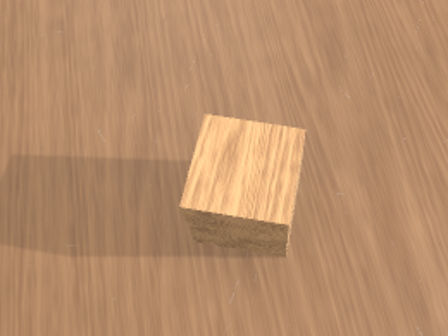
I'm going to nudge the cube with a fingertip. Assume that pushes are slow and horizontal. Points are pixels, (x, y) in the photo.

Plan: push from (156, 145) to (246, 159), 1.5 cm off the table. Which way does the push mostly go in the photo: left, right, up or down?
right

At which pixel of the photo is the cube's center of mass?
(247, 188)

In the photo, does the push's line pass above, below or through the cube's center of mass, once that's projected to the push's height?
Above it

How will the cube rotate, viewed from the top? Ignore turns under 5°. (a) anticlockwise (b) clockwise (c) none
b
